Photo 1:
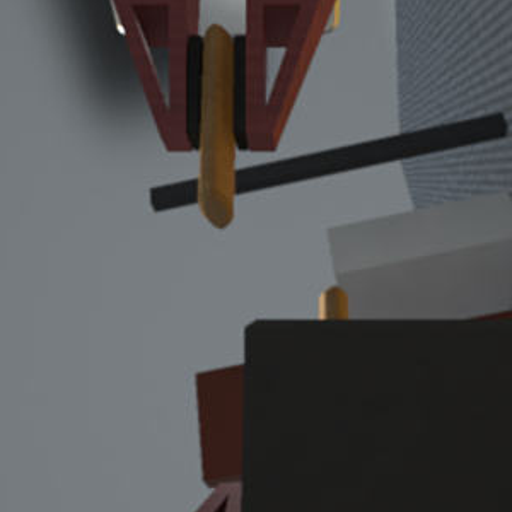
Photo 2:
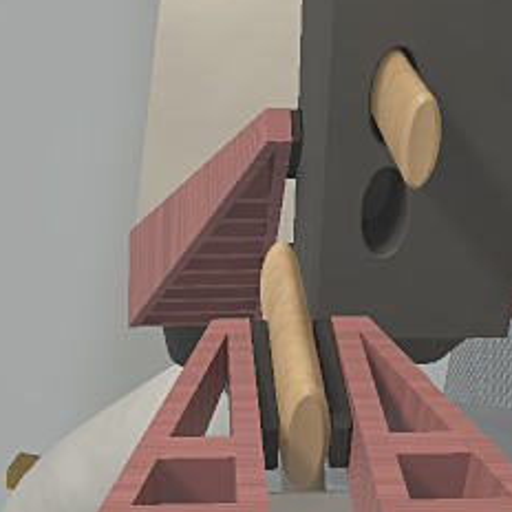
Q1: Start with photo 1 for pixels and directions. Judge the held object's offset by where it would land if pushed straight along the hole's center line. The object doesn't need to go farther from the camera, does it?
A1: No, it doesn't.
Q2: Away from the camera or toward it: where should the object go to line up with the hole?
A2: Toward it
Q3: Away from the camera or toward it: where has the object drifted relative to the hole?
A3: Away from it
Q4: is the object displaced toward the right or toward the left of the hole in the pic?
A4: toward the left
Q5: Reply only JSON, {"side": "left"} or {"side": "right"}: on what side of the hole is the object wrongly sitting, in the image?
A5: {"side": "left"}
